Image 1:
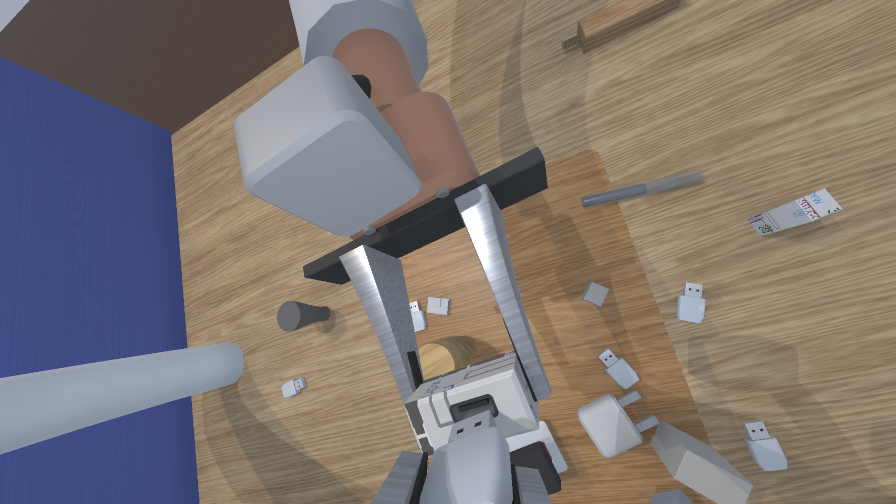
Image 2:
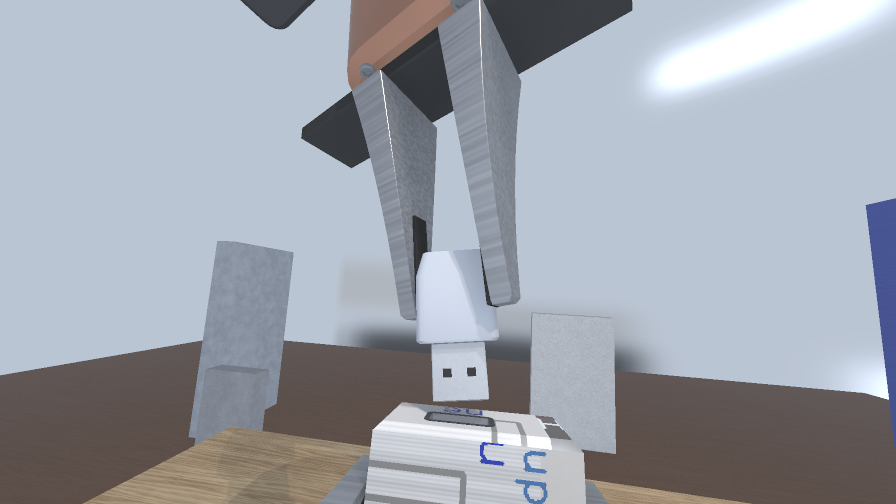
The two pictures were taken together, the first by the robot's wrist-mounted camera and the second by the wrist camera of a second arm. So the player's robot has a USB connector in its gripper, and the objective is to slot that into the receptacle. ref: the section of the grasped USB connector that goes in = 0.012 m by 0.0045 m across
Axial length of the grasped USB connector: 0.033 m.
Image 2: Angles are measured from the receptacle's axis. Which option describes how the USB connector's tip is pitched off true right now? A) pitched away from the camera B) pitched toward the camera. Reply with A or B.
B
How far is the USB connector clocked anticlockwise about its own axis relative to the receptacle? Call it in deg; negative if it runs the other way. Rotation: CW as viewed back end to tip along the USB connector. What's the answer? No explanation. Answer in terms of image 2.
2
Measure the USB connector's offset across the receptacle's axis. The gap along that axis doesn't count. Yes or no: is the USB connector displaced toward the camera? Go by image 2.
No
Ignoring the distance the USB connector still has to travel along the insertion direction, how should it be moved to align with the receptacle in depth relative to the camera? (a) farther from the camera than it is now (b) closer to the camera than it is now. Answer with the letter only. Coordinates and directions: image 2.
b
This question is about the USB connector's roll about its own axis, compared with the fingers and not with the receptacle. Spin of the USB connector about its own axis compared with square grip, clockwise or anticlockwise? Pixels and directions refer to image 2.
anticlockwise
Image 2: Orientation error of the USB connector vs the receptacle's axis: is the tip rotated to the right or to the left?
right
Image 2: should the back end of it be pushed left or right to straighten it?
right
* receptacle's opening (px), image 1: (473,410)
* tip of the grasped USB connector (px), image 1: (474,423)
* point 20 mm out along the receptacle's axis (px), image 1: (456,453)
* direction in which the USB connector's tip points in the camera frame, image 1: [0.16, 0.03, 0.99]
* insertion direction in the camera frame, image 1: [0.28, 0.02, 0.96]
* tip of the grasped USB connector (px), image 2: (461,399)
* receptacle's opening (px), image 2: (459,418)
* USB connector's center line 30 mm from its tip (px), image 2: (453,266)
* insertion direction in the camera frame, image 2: [-0.07, 0.97, -0.25]
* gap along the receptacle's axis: 3.3 mm
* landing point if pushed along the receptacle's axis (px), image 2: (460,416)
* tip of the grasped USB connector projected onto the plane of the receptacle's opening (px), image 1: (476,417)
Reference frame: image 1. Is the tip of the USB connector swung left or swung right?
It's swung left.
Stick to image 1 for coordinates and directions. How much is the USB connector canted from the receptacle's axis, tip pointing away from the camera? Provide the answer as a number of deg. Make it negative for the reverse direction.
3
